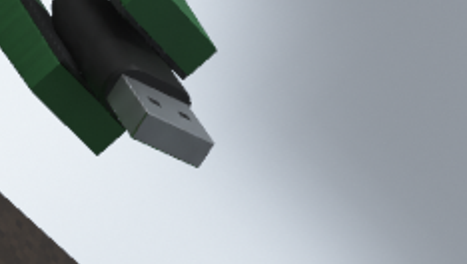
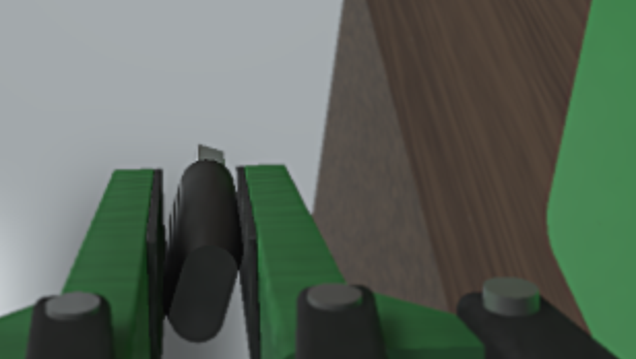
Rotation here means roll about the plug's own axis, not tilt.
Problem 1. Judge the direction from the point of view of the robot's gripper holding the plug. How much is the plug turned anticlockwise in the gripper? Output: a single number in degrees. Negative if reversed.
-18

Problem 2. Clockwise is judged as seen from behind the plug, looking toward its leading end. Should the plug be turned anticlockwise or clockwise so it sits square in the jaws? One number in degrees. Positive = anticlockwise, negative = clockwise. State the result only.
+18

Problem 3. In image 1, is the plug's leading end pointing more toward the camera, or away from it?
toward

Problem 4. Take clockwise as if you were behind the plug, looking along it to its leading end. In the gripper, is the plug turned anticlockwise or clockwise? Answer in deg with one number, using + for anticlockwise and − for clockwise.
-18
